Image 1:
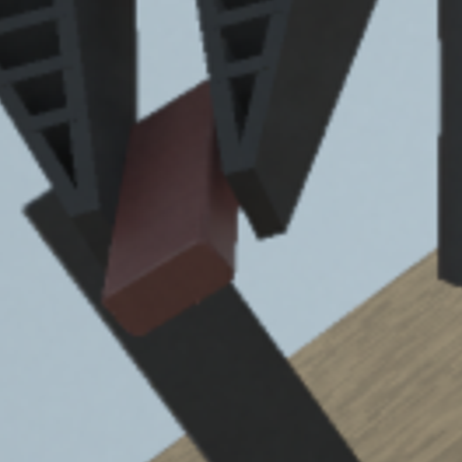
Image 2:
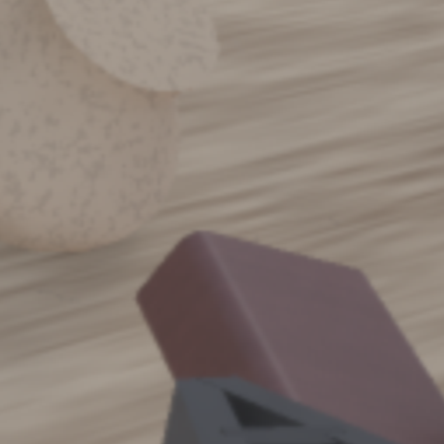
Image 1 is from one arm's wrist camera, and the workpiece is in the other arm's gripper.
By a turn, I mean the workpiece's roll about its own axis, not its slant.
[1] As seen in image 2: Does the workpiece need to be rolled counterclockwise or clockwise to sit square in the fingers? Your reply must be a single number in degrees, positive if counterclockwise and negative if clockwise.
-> 17.8
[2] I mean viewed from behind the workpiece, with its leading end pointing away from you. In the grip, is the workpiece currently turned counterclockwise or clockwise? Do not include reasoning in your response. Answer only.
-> Clockwise
